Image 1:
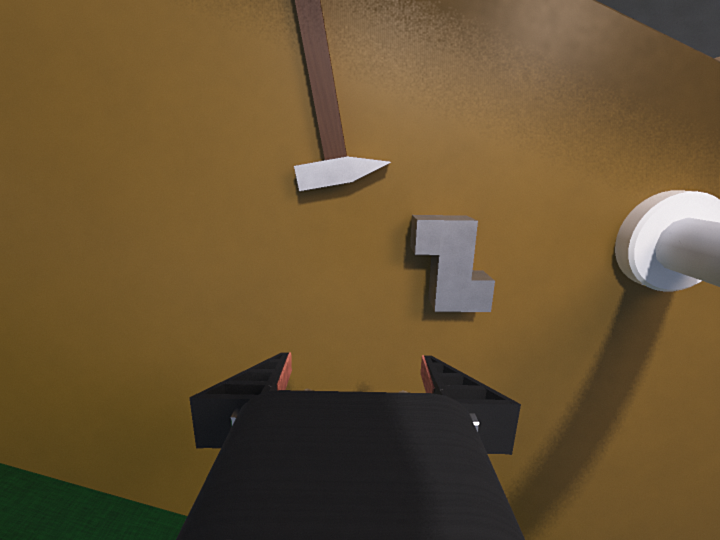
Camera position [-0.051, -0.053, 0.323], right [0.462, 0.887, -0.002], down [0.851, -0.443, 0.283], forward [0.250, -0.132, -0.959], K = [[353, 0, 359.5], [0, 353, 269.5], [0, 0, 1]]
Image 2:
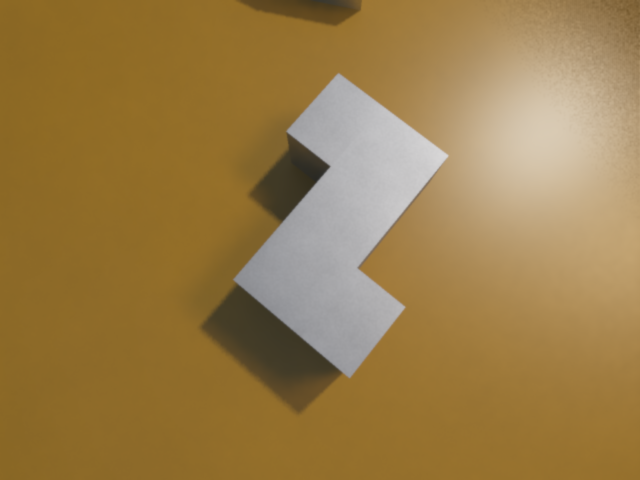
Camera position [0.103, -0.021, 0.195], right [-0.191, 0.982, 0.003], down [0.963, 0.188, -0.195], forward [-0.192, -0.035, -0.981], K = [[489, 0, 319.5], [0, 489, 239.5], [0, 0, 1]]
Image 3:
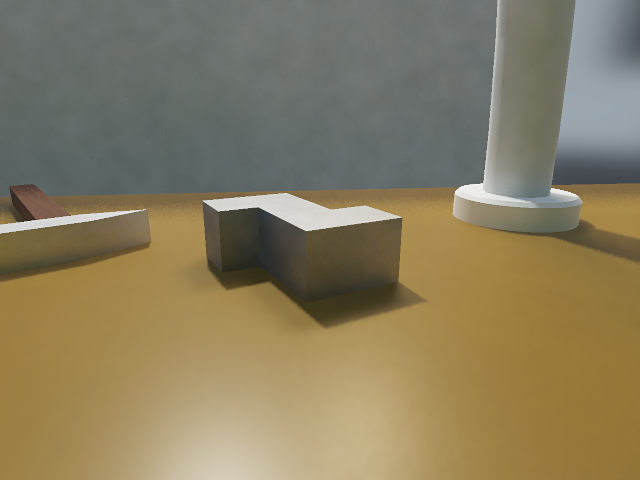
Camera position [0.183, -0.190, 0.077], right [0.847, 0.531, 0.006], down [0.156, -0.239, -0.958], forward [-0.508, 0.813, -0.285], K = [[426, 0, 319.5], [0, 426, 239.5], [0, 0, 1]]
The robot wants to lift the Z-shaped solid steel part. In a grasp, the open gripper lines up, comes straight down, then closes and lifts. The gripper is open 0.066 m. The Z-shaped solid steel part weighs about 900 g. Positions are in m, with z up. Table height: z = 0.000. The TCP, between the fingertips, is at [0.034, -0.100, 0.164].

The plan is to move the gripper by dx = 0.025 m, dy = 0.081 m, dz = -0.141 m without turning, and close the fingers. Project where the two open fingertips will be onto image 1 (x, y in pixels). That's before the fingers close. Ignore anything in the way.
[415, 261] and [490, 263]

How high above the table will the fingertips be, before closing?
0.024 m

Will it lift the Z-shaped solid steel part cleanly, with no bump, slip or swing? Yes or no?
Yes

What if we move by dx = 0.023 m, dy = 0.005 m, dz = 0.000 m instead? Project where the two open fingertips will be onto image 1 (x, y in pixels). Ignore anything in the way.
[323, 392] and [449, 395]

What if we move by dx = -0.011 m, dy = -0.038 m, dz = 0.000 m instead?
[216, 374] and [344, 377]
